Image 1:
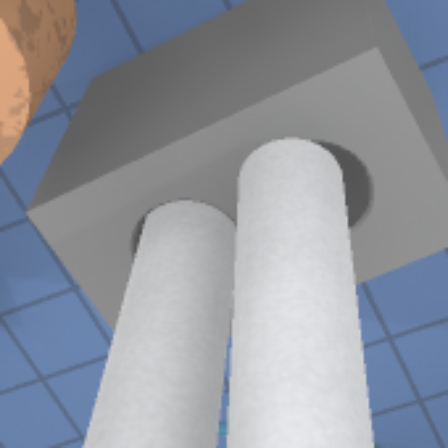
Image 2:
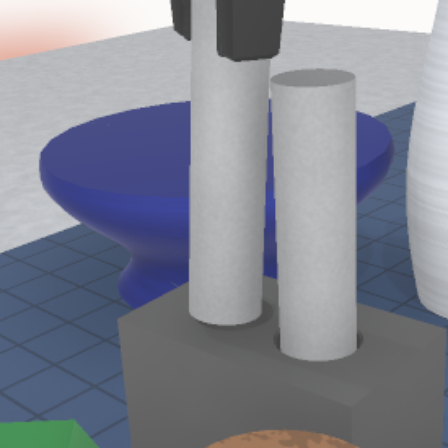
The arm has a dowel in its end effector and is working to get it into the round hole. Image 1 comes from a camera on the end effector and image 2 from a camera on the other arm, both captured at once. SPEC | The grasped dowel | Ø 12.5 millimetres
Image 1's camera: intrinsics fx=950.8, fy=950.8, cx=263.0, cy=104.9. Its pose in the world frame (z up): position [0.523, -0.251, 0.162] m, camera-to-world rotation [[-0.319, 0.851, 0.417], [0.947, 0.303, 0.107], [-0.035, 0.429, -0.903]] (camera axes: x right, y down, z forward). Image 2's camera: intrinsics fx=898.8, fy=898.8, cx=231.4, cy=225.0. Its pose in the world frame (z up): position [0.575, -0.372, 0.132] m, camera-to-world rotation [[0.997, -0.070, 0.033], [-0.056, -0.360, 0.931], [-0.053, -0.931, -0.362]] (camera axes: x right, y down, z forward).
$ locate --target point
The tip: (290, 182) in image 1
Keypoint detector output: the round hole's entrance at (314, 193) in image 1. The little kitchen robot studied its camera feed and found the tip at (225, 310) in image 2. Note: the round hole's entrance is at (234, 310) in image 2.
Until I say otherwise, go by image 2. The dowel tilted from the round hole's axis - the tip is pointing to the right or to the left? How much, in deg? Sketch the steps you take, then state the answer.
Tip at (225, 310)
30 mm back along its center line: (228, 139)
If it were straight, that would be at (214, 142)
The difference has a component of 14.4 px to the right
At about 6.21 px/mm, that's 14.4 / 6.21 = 2.3 mm
Its tail end leans asin(2.3 / 30) = 4° that way, so its tip points to the left
Final answer: left, 4°
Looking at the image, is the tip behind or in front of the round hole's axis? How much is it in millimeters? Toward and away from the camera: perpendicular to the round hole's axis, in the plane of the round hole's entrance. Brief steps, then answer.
Image 2: tip at (225, 310), round hole at (234, 310)
Image 1: tip at (290, 182), round hole at (314, 193)
Let g be the gap along the axis, d the offset away from image 2's camera, and s the offset to the right in image 2
s ≈ -1.6 mm
In image 2 it looks 0.2 mm out along the axis: 0.89 g + 0.45 d = 0.2
In image 1 it looks -2.8 mm across the axis (right is positive): 0.92 d - 0.39 s = -2.8
Solving: g = 2.1 mm, d = -3.7 mm
Final answer: in front, 3.7 mm
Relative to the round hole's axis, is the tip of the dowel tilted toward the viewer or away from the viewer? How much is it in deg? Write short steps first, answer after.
Tip at (225, 310)
30 mm back along its center line: (228, 139)
If it were straight, that would be at (214, 142)
The difference has a component of 3.1 px away from the viewer
At about 1.7 px/mm, that's 3.1 / 1.7 = 1.8 mm
Its tail end leans asin(1.8 / 30) = 3° that way, so its tip points toward the viewer
Final answer: toward, 3°
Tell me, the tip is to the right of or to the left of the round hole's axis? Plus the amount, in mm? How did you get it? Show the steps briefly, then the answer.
Tip at (225, 310), round hole at (234, 310)
Gap along the axis ≈ 2.0 mm
Pushed straight in, it lands at (225, 320)
Its miss has a component of 9.2 px to the left
Scale that way ≈ 5.72 px/mm
Offset = 9.2 / 5.72 = 1.6 mm
Final answer: left, 1.6 mm
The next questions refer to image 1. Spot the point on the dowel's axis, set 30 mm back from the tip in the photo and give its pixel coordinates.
(297, 370)
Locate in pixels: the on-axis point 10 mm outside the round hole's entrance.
(315, 239)
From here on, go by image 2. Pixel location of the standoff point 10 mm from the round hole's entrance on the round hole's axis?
(231, 258)
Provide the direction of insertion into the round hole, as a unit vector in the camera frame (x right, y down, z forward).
[0.05, 0.93, 0.36]
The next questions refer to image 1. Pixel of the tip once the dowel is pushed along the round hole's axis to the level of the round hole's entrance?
(290, 173)
